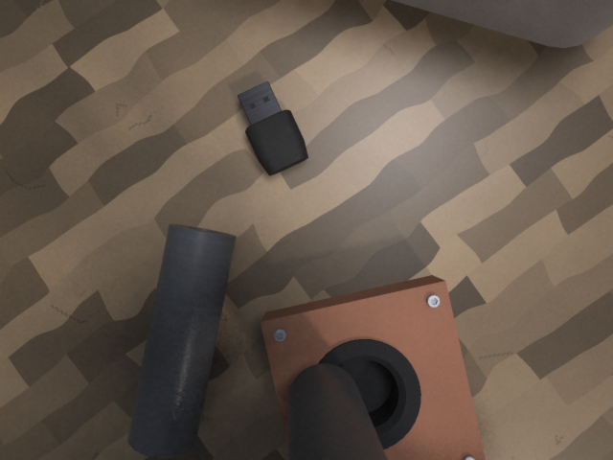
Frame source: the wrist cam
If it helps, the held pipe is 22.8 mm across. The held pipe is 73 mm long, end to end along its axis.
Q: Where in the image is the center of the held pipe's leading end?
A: x=323, y=399
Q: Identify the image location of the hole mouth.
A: x=364, y=396
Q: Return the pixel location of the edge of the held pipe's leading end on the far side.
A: x=330, y=433
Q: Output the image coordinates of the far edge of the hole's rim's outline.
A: x=371, y=431
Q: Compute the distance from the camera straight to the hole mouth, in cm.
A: 16.4 cm
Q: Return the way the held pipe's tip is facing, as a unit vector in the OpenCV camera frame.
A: [-0.05, 0.00, 1.00]
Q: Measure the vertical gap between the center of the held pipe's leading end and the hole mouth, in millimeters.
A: 2.2 mm
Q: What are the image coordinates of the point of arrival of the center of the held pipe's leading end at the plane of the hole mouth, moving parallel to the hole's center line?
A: x=323, y=396
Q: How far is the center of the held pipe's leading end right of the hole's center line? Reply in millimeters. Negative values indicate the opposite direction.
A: -13.2
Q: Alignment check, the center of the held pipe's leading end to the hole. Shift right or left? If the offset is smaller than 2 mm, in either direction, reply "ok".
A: Right
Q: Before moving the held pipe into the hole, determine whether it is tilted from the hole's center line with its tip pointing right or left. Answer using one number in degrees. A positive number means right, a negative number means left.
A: -3
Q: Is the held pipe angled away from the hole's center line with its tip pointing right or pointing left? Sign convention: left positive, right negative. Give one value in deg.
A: 3
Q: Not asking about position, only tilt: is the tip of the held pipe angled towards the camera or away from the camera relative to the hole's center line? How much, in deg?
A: Towards, 1 deg
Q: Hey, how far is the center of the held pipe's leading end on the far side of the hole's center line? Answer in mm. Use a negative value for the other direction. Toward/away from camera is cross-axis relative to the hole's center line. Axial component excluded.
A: -2.5
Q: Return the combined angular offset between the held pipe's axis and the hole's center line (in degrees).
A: 3 deg
